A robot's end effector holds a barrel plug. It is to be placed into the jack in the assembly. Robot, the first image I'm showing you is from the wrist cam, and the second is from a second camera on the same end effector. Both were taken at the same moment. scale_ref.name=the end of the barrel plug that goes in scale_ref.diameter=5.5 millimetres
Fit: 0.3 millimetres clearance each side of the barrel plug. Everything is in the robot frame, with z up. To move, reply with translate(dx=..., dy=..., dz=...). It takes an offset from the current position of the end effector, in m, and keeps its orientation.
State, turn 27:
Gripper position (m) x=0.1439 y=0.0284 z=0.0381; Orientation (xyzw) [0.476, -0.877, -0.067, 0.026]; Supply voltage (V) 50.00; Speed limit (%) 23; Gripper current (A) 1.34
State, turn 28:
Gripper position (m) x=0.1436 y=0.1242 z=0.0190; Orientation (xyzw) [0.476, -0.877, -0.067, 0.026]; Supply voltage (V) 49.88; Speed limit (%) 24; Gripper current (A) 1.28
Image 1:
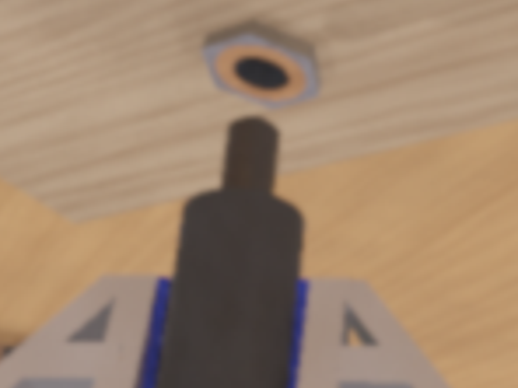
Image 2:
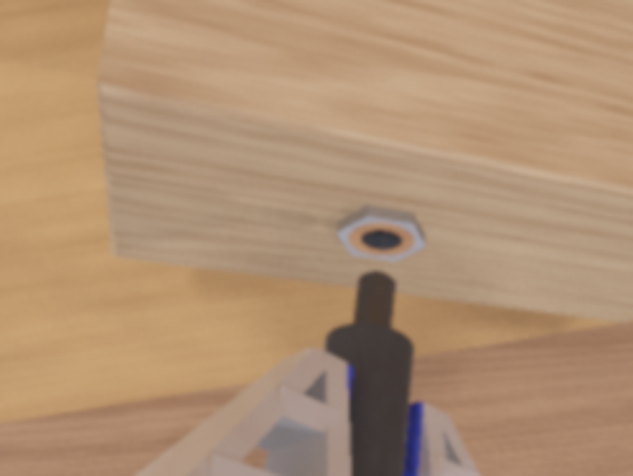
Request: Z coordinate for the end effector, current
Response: 0.0190 m
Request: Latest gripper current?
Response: 1.28 A
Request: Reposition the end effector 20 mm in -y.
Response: translate(dx=0.0000, dy=-0.0200, dz=0.0000)
